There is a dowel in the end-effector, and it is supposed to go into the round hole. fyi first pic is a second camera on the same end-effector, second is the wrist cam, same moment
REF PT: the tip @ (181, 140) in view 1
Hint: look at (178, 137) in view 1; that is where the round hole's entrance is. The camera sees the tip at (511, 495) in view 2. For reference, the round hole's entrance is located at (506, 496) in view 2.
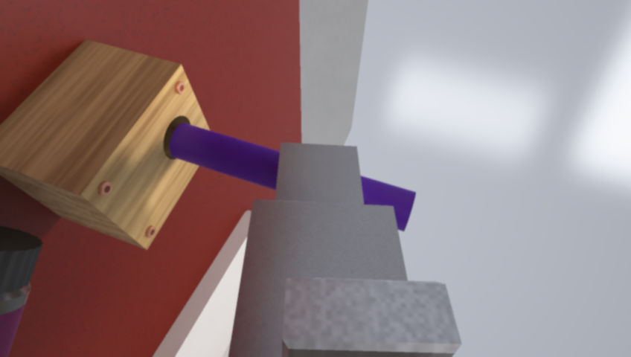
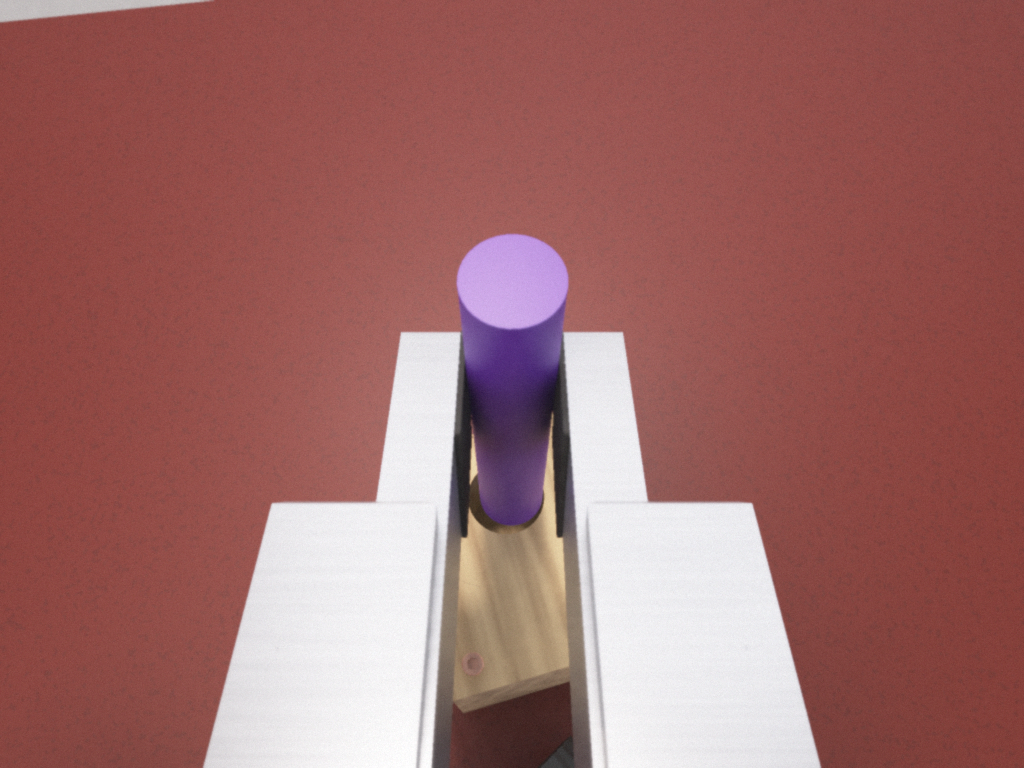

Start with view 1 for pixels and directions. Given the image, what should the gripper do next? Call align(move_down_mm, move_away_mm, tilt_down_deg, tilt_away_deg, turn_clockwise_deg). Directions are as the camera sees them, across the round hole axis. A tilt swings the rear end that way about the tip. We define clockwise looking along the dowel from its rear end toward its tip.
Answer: align(-0.8, -0.8, 0, 0, 0)
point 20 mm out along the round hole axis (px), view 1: (226, 152)
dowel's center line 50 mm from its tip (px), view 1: (308, 180)
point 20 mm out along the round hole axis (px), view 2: (505, 465)
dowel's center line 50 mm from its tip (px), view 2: (511, 399)
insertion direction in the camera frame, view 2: [0.00, 0.43, 0.90]
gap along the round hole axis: 1.1 mm
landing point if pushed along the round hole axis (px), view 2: (511, 496)
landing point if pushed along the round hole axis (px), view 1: (178, 140)
